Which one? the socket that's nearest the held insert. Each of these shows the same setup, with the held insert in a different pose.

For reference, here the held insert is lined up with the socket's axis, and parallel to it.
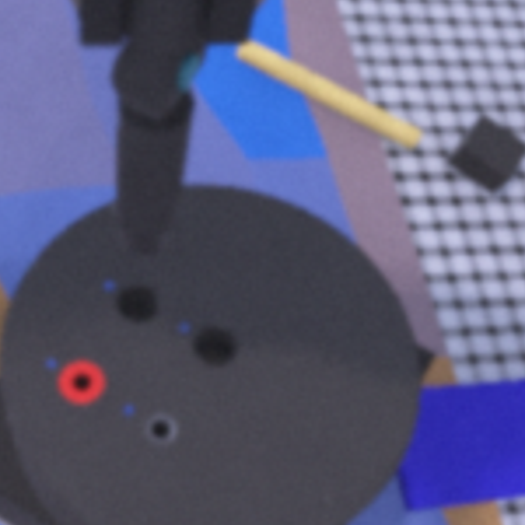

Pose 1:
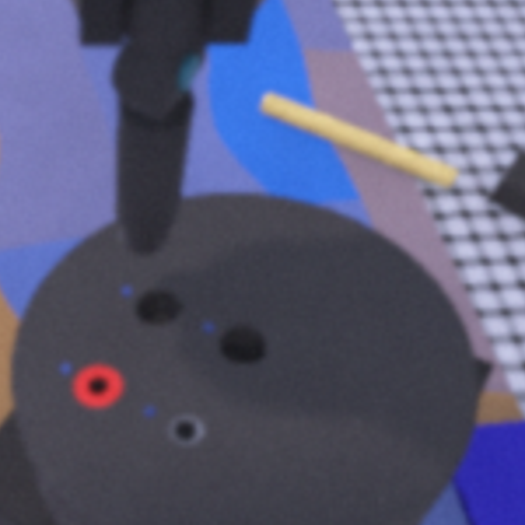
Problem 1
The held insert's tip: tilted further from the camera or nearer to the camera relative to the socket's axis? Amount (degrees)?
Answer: further, 9°
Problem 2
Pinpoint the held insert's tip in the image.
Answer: (144, 236)
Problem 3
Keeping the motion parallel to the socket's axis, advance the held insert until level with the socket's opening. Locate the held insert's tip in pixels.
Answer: (147, 294)
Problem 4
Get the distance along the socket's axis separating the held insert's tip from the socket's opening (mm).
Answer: 18.0 mm

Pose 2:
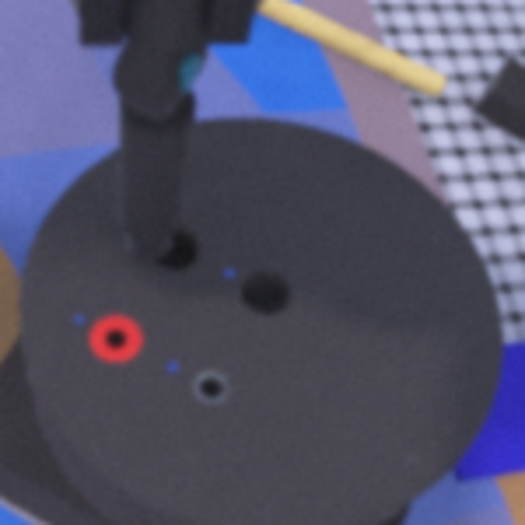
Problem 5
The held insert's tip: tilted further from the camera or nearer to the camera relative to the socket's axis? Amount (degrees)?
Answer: nearer, 1°
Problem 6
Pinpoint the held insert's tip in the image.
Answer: (148, 241)
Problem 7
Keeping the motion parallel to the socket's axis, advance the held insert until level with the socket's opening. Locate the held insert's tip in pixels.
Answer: (147, 250)
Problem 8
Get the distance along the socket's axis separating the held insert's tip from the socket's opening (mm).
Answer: 3.1 mm

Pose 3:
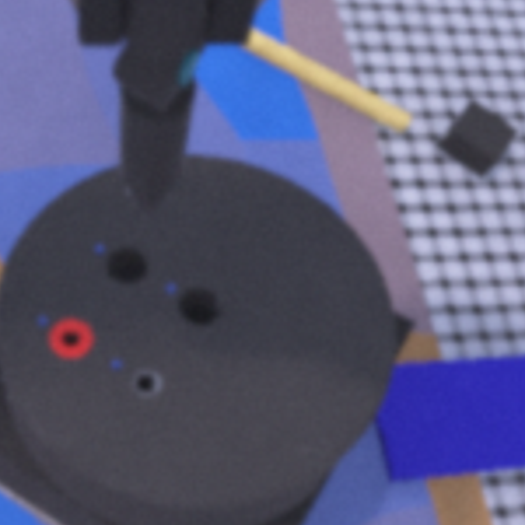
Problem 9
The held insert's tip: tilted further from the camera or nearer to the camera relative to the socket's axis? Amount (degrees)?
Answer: further, 12°
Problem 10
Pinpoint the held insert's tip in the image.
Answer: (149, 190)
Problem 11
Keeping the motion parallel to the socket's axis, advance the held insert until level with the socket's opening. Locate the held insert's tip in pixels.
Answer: (142, 270)
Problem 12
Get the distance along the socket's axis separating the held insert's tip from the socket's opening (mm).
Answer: 30.2 mm

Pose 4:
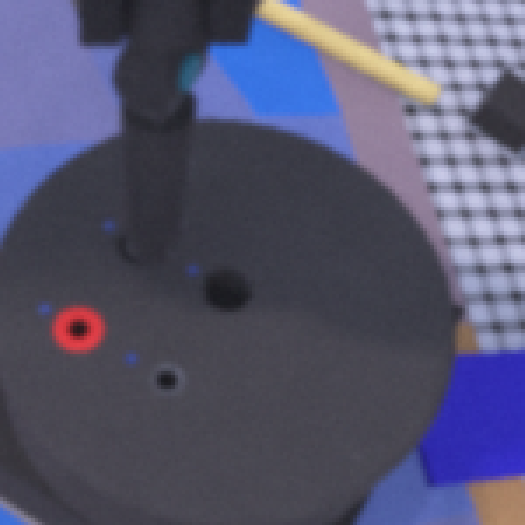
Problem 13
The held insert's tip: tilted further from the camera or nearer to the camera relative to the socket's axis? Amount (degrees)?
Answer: nearer, 3°
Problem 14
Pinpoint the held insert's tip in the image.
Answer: (151, 247)
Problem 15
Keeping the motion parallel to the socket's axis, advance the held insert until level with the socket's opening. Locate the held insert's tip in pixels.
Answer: (149, 265)
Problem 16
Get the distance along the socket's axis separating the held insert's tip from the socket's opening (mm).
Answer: 6.3 mm

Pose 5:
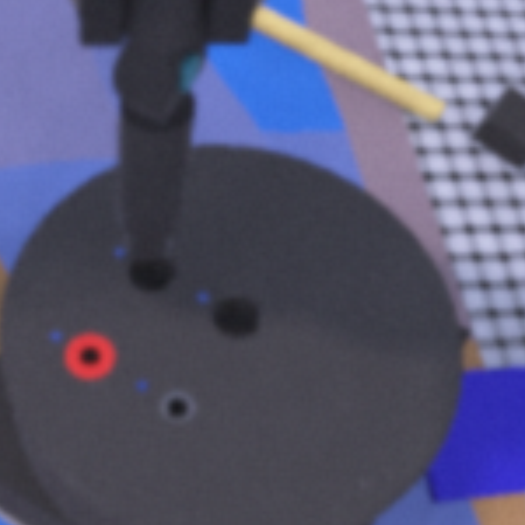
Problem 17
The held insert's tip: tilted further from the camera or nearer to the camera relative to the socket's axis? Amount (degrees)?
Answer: nearer, 2°
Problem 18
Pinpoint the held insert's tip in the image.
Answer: (147, 242)
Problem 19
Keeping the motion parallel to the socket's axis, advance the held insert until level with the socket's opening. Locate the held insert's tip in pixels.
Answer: (145, 270)
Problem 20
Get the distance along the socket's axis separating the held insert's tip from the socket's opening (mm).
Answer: 10.2 mm

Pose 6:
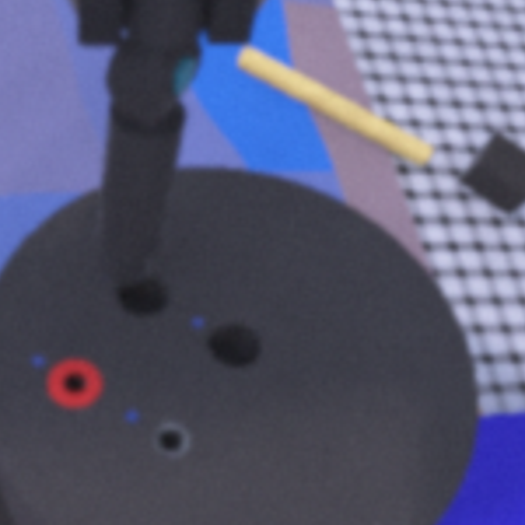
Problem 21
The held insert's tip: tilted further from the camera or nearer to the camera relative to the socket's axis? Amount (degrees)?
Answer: nearer, 5°
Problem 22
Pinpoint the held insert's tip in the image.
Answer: (124, 268)
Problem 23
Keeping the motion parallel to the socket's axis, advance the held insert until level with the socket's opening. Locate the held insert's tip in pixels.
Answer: (124, 276)
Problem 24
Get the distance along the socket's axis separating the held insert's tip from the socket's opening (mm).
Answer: 2.8 mm

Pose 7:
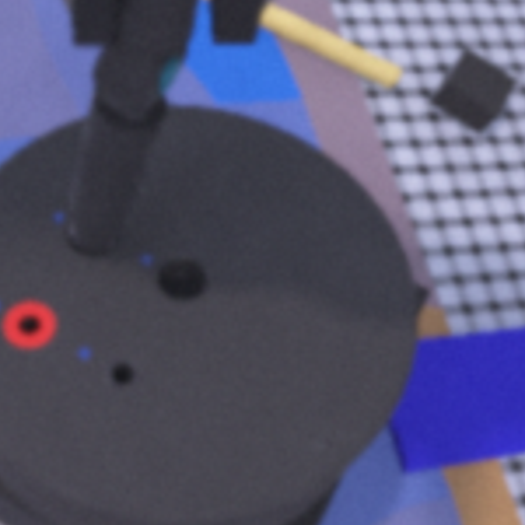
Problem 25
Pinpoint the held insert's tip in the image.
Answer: (93, 234)
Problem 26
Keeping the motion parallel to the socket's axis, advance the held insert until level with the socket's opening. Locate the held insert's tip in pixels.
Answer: (93, 240)
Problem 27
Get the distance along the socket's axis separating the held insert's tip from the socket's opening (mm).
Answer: 1.9 mm
